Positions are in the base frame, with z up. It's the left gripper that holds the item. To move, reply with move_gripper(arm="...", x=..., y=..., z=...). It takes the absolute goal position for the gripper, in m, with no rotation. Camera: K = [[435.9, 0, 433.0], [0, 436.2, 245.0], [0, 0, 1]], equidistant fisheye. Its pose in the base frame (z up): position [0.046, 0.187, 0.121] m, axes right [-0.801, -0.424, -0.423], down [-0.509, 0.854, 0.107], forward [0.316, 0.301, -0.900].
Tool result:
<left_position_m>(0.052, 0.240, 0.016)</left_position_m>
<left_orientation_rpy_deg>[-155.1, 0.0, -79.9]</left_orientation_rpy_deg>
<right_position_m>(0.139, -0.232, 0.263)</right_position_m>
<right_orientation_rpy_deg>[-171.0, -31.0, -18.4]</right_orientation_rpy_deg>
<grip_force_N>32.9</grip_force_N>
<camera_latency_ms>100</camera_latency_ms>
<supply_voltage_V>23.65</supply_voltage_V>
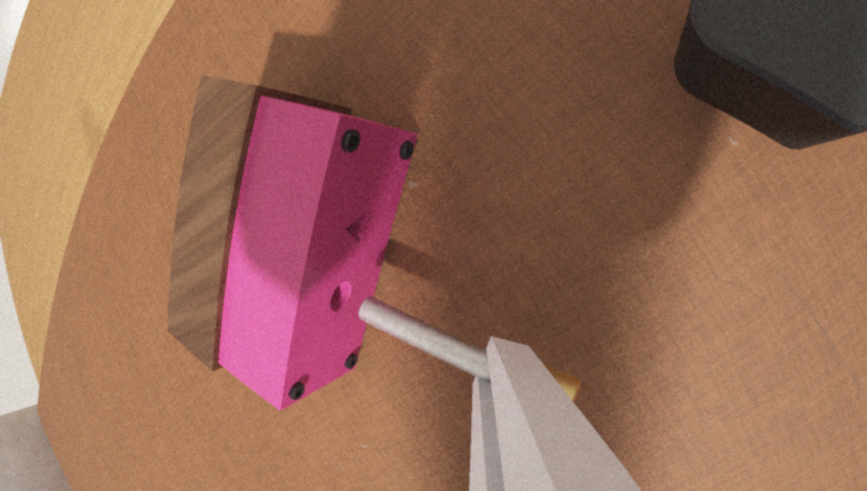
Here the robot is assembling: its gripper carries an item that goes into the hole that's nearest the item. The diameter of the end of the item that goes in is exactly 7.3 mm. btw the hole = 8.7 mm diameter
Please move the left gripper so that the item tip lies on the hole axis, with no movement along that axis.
move_gripper(arm="left", x=0.052, y=0.240, z=0.016)
